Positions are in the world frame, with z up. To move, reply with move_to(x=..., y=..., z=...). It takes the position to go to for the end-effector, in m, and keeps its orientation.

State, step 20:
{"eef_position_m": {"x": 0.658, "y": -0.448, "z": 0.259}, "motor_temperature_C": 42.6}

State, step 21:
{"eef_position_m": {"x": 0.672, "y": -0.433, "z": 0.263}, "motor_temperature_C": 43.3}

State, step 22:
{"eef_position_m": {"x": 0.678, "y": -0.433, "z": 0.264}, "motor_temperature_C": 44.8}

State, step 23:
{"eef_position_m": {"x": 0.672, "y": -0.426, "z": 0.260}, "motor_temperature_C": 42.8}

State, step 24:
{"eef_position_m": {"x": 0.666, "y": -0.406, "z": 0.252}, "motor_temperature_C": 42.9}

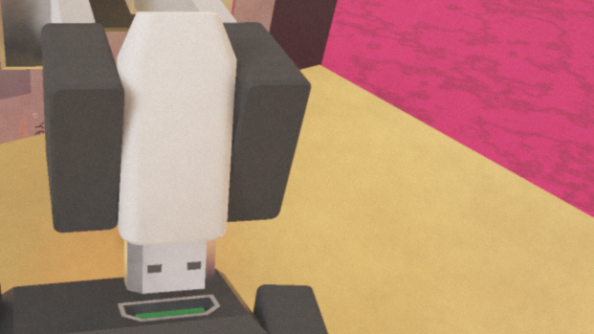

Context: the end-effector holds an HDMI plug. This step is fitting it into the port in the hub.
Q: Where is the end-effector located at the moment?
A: {"x": 0.666, "y": -0.406, "z": 0.252}
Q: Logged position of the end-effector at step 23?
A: {"x": 0.672, "y": -0.426, "z": 0.260}
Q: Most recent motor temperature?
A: 42.9 C
